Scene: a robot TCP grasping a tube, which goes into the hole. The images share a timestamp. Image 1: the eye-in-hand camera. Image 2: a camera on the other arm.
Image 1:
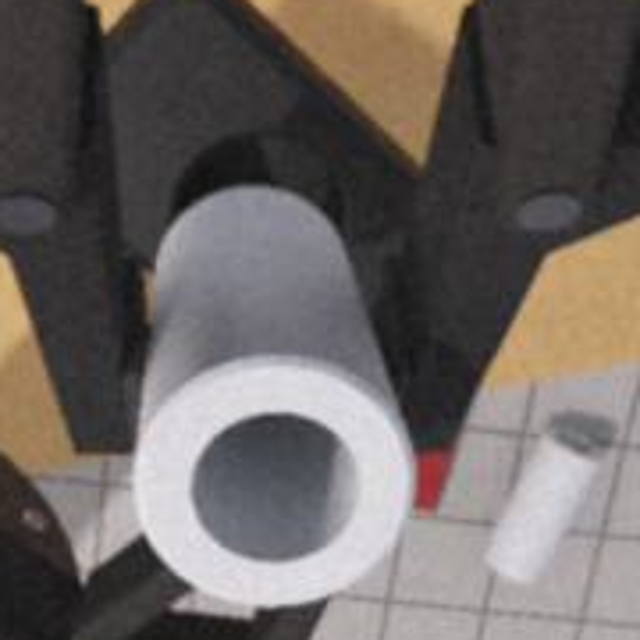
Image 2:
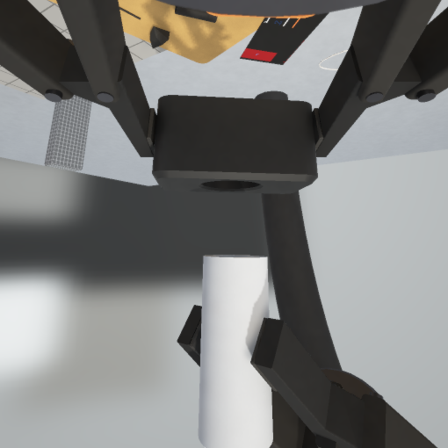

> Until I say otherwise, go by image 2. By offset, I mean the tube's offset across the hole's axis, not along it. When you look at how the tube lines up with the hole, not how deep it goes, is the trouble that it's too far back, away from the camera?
No

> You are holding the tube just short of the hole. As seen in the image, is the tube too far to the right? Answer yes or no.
Yes
